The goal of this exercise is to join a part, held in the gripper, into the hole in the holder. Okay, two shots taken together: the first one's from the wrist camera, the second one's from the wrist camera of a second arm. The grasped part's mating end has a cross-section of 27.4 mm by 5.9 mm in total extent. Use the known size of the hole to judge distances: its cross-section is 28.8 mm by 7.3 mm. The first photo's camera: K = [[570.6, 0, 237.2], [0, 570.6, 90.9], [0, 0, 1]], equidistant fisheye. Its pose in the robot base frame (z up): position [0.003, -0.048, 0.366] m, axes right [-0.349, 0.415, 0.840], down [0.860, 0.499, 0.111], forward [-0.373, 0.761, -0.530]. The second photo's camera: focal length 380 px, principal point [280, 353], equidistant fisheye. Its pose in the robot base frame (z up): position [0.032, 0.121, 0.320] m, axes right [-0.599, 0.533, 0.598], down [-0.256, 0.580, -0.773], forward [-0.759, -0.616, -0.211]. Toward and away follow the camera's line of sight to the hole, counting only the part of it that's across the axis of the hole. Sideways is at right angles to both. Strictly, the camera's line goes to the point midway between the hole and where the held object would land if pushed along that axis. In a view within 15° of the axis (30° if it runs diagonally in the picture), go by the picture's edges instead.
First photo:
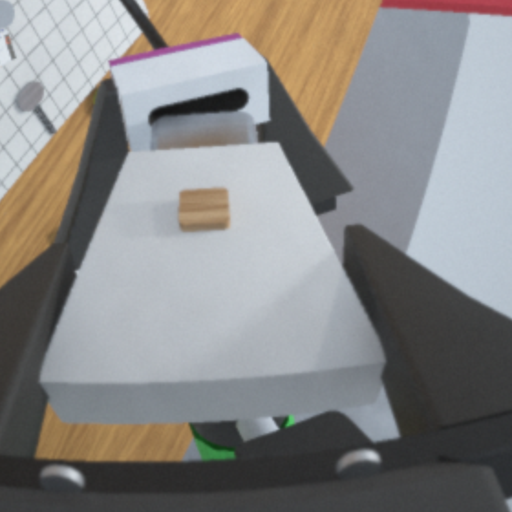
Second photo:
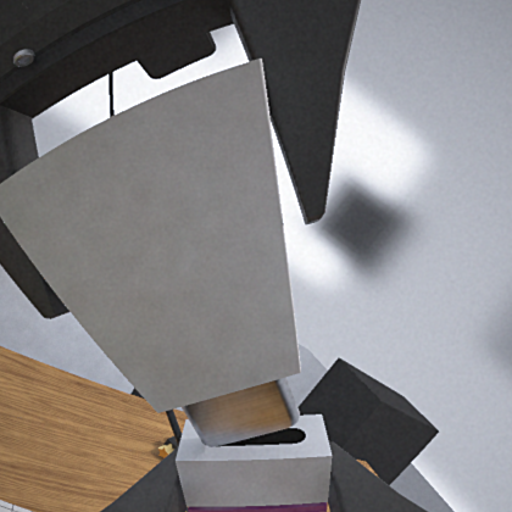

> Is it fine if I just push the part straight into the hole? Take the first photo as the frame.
Not yet. Swing the part's tail end 17 degrees right, pivoting on its tip. Shift the part 1.1 mm right and 1.7 mm towards the camera. Then push it straight in.

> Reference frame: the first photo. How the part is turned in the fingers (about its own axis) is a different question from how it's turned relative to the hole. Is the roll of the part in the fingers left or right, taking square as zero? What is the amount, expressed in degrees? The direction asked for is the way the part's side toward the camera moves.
0 degrees
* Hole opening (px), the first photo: [199, 108]
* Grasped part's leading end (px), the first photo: [203, 122]
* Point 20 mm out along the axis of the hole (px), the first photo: [223, 147]
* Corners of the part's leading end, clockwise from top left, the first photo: [154, 117], [250, 110], [251, 127], [156, 133]
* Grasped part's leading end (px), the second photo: [250, 430]
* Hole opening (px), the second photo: [253, 437]
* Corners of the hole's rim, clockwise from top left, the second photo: [203, 430], [303, 427], [306, 443], [200, 446]
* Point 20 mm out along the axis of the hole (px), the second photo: [249, 373]
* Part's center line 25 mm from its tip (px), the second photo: [213, 353]
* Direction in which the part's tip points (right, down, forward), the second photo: [0.30, 0.81, 0.50]
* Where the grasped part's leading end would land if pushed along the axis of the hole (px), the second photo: [251, 441]
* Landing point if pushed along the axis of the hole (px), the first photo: [198, 115]
